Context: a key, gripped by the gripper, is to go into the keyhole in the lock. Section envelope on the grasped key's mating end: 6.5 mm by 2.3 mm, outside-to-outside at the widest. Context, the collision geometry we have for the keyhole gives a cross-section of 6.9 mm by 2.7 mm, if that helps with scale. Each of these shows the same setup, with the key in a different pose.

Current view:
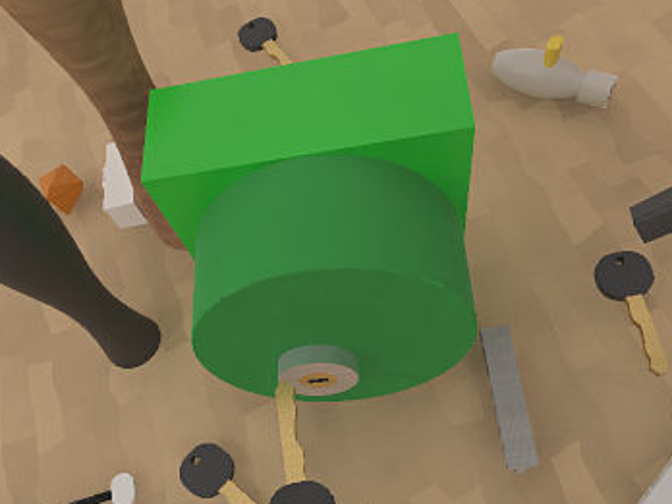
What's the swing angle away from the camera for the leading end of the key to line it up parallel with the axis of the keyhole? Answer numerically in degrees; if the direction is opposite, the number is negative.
1

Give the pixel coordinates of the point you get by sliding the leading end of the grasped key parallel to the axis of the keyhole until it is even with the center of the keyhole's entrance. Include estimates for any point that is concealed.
(284, 376)

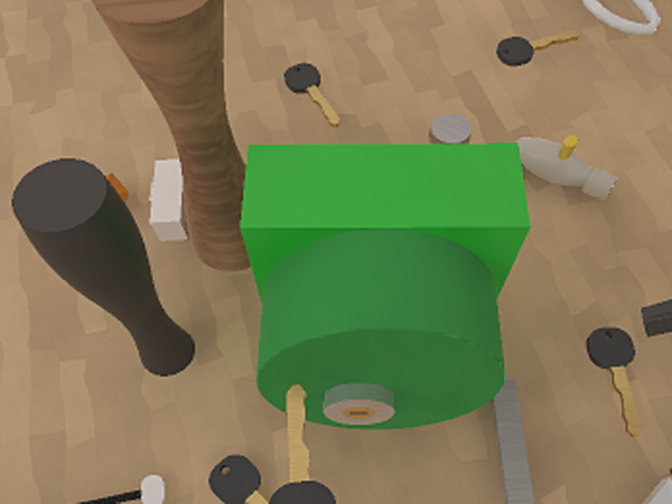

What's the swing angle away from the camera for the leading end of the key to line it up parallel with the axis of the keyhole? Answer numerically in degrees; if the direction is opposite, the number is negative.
-4

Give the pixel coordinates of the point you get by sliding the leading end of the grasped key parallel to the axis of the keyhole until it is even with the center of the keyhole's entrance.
(296, 385)

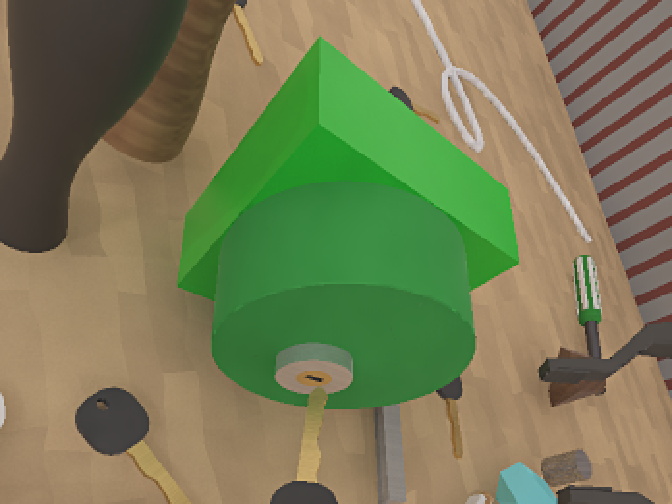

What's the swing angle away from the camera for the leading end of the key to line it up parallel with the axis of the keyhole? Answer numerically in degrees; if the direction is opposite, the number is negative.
-5

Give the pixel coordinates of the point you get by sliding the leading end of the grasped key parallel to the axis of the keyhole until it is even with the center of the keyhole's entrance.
(320, 375)

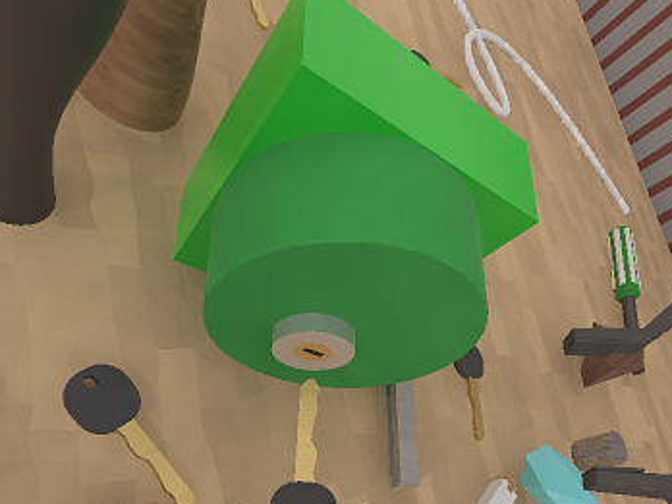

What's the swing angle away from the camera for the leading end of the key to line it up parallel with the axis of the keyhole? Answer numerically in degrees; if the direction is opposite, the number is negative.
2

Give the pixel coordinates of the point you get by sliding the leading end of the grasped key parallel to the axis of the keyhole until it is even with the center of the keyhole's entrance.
(311, 359)

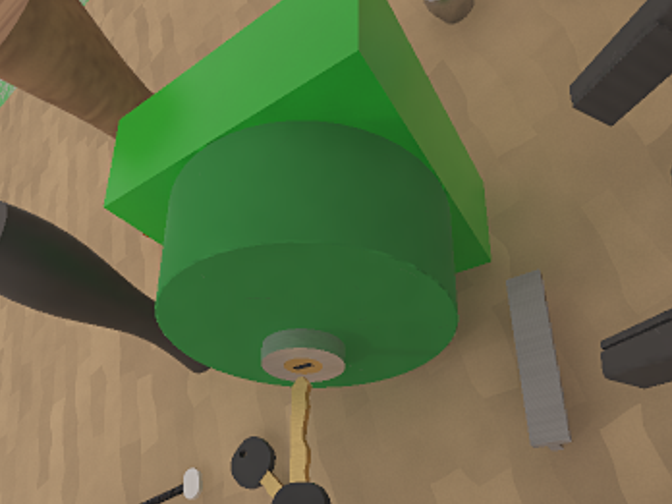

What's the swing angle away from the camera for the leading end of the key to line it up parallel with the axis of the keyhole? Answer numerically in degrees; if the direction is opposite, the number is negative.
3

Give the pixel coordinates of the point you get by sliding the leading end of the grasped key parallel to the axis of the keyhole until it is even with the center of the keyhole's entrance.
(302, 367)

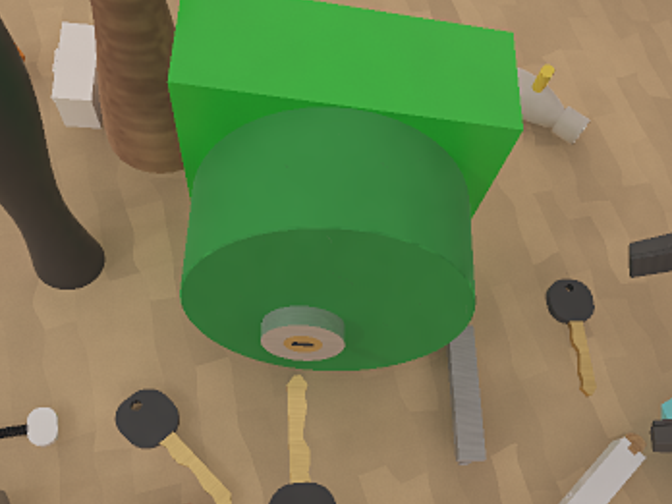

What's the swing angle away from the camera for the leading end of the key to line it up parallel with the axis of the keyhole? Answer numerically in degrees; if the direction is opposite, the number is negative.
4

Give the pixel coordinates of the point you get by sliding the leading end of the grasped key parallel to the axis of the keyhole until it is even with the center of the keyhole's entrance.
(298, 344)

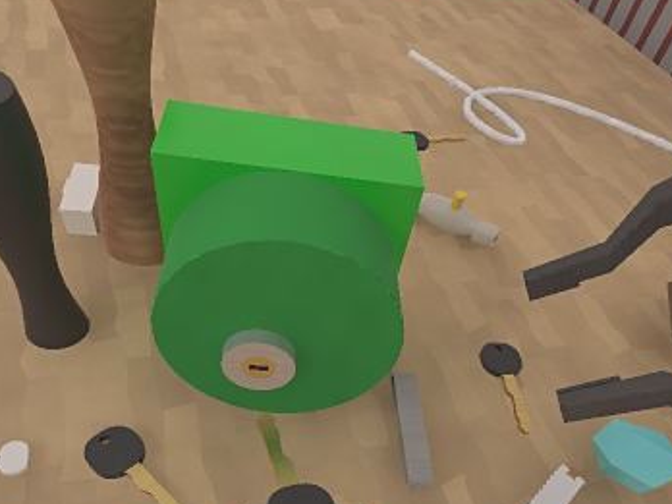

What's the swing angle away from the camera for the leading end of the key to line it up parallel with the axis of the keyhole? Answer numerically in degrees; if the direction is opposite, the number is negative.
-12

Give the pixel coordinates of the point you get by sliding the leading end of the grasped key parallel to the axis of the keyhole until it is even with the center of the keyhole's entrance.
(266, 376)

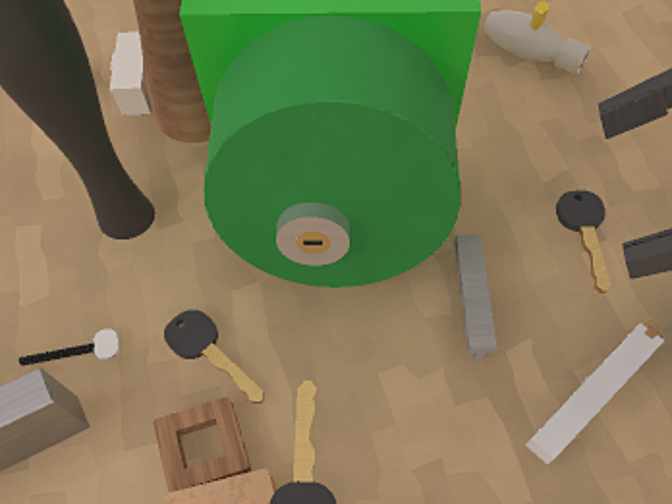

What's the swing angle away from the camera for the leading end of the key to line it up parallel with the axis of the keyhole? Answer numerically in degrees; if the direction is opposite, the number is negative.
0

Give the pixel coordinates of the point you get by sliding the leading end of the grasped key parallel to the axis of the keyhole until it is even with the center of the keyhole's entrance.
(313, 242)
